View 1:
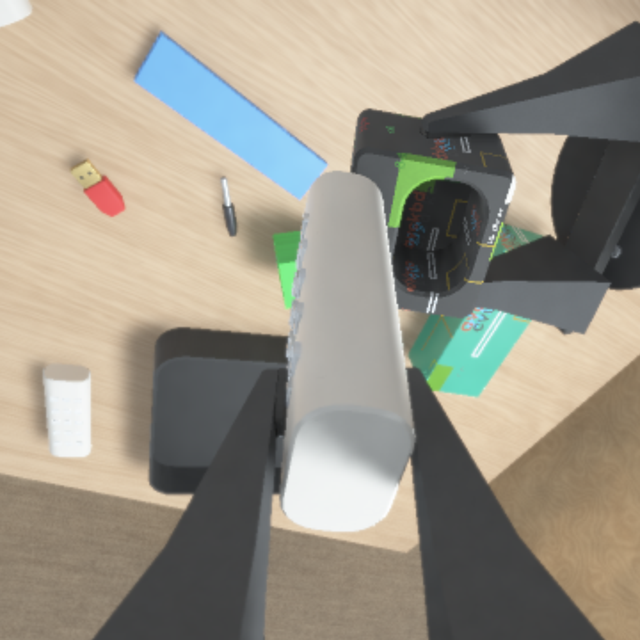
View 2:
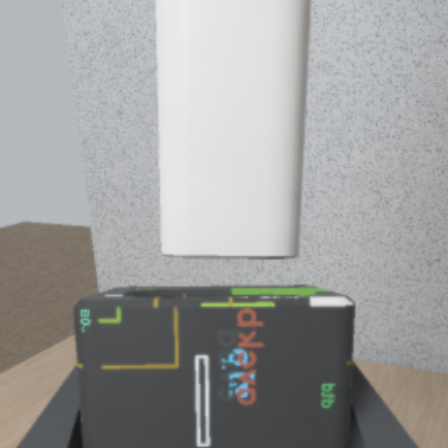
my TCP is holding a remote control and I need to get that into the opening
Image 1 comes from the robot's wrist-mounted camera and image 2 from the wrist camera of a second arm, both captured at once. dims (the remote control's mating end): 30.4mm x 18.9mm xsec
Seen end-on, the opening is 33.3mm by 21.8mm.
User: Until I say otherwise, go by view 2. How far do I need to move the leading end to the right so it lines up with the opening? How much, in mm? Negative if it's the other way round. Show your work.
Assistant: Leading end at x=230, y=256, opening at x=221, y=292
Gap along the axis ≈ 6.4 mm
Pushed straight in, it lands at x=230, y=285
Its miss has a component of 8.8 px to the right
Scale that way ≈ 4.9 px/mm
Offset = 8.8 / 4.9 = 1.8 mm
Final answer: -1.8
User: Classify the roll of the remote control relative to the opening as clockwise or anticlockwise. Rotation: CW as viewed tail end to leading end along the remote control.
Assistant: Clockwise
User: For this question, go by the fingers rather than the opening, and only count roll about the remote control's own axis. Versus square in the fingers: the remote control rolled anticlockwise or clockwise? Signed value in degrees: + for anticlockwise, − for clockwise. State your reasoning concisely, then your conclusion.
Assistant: Across its leading end, its midline runs from x=165, y=255 to x=295, y=256
Square in the fingers, that would run from x=165, y=256 to x=293, y=256
So it's rolled about 12° clockwise
Final answer: -12
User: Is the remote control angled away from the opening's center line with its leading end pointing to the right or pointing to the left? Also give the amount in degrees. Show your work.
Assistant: Leading end at x=230, y=256
30 mm back along its center line: x=232, y=107
If it were straight, that would be at x=229, y=109
The difference has a component of 2.6 px to the right
At about 4.78 px/mm, that's 2.6 / 4.78 = 0.5 mm
Its tail end leans asin(0.5 / 30) = 1° that way, so its leading end points to the left
Final answer: Left, 1 deg
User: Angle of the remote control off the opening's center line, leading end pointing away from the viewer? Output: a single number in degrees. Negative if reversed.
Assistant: 3
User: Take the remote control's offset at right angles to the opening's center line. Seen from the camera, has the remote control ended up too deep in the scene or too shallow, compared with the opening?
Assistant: Too deep
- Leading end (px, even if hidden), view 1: x=339, y=229
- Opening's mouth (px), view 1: x=436, y=241
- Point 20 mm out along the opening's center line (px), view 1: x=441, y=281
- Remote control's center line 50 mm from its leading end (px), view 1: x=341, y=348
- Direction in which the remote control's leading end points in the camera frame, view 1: [-0.05, -0.70, 0.71]
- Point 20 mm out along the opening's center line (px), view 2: x=220, y=174
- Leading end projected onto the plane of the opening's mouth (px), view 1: x=340, y=218
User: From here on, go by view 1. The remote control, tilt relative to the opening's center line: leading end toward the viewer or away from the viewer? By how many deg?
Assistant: 0 deg
